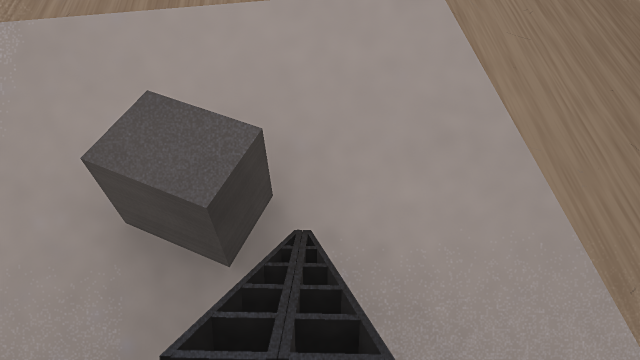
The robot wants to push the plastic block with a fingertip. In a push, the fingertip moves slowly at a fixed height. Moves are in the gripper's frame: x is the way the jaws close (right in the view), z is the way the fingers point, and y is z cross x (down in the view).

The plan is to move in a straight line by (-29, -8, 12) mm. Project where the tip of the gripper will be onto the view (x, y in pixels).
(226, 199)

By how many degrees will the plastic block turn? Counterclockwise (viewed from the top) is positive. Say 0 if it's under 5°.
0

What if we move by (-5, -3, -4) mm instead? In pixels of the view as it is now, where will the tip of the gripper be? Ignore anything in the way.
(287, 233)

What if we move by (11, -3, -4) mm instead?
(335, 232)

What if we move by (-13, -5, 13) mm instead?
(269, 206)

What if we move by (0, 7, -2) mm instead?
(302, 256)
